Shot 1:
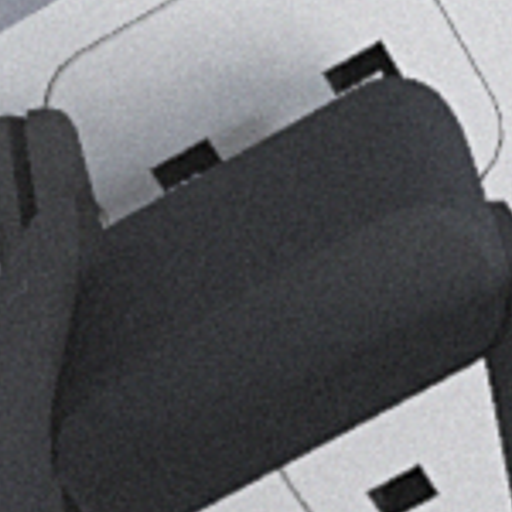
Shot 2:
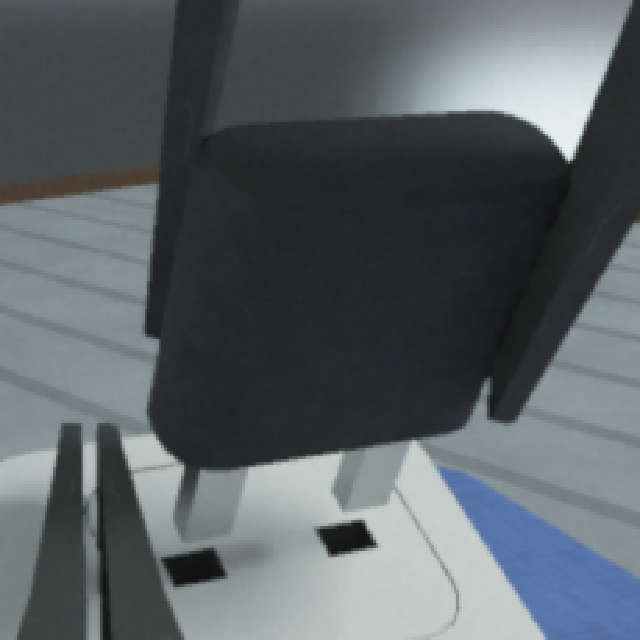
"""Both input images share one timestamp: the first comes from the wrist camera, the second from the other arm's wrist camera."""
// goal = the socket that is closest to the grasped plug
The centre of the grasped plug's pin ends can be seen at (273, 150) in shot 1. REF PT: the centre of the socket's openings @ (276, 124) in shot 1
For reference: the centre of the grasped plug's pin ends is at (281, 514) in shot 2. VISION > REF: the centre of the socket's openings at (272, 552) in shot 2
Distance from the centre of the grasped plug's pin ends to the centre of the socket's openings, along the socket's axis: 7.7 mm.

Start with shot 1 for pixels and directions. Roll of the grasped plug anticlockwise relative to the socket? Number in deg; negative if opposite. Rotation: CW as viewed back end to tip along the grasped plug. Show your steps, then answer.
Across its tip, its midline runs from (159, 214) to (389, 86)
Matched to the socket, that would run from (159, 214) to (389, 86)
So it's rolled about 0°
Answer: 0
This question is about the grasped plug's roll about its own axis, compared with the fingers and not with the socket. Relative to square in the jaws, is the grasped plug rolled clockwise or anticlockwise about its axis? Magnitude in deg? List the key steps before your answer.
Across its tip, its midline runs from (159, 214) to (389, 86)
Square in the fingers, that would run from (138, 150) to (406, 151)
So it's rolled about 31° anticlockwise
Answer: Anticlockwise, 31°
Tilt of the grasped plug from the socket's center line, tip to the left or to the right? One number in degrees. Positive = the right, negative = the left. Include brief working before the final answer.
Tip at (273, 150)
50 mm back along its center line: (279, 359)
If it were straight, that would be at (279, 359)
The difference has a component of 0.0 px to the right
At about 12.43 px/mm, that's 0.0 / 12.43 = 0.0 mm
Its back end leans asin(0.0 / 50) = 0° that way
Answer: 0
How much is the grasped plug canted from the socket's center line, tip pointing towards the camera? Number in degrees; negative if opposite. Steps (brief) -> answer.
Tip at (273, 150)
50 mm back along its center line: (279, 359)
If it were straight, that would be at (279, 359)
The difference has a component of 0.0 px further from the camera
At about 11.13 px/mm, that's 0.0 / 11.13 = 0.0 mm
Its back end leans asin(0.0 / 50) = 0° that way
Answer: 0
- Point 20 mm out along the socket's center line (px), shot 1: (278, 188)
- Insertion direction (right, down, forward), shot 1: [-0.09, -0.38, 0.92]
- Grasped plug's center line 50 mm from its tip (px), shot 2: (384, 183)
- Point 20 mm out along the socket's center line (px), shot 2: (305, 445)
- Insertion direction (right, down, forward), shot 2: [-0.16, 0.69, 0.70]
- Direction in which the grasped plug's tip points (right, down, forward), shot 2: [-0.16, 0.69, 0.70]
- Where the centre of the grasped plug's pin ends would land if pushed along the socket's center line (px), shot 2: (269, 553)
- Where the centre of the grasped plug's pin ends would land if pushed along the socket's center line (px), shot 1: (272, 127)
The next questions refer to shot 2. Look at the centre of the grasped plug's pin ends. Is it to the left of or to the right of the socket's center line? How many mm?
Left, 0.4 mm
